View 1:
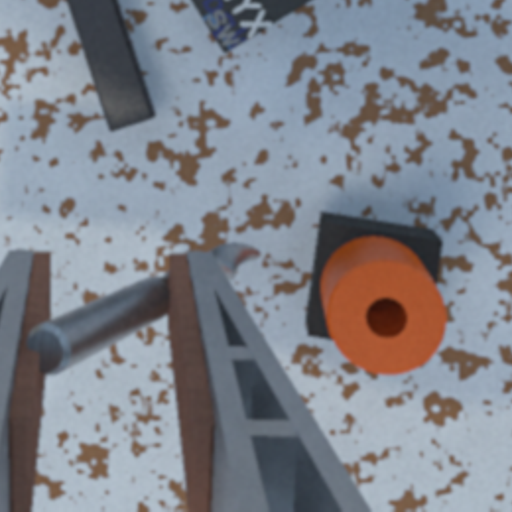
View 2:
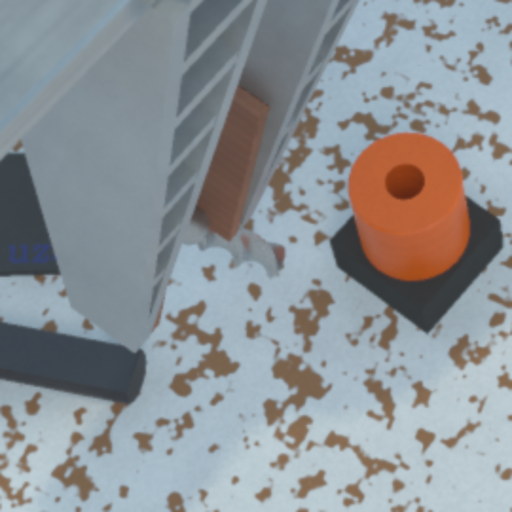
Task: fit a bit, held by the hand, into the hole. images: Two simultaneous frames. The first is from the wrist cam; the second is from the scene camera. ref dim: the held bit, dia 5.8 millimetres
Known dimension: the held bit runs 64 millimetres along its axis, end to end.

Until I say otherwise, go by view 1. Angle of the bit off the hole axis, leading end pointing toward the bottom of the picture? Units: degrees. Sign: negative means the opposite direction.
+1
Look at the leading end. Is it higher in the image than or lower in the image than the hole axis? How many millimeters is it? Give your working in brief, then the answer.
Leading end at [244, 253], hole at [386, 317]
Gap along the axis ≈ 1.1 mm
Pushed straight in, it lands at [244, 252]
Its miss has a component of 60.2 px toward the top of the picture
Scale that way ≈ 6.02 px/mm
Offset = 60.2 / 6.02 = 10.0 mm
So: 10.0 mm higher
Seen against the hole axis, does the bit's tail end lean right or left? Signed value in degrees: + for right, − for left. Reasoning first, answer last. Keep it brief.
Leading end at [244, 253]
50 mm back along its center line: [104, 322]
If it were straight, that would be at [236, 345]
The difference has a component of 134.1 px left
At about 8.26 px/mm, that's 134.1 / 8.26 = 16.2 mm
Its tail end leans asin(16.2 / 50) = 19° that way, so its leading end points right
So: -19
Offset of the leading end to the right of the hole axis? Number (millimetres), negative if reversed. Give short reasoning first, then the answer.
Leading end at [244, 253], hole at [386, 317]
Gap along the axis ≈ 1.1 mm
Pushed straight in, it lands at [244, 252]
Its miss has a component of 142.2 px left
Scale that way ≈ 6.16 px/mm
Offset = 142.2 / 6.16 = 23.1 mm
So: -23.1
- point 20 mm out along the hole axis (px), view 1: [402, 356]
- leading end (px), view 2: [275, 261]
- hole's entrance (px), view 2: [404, 181]
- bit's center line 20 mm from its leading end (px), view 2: [230, 242]
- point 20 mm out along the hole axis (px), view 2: [392, 124]
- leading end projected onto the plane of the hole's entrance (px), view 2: [276, 264]
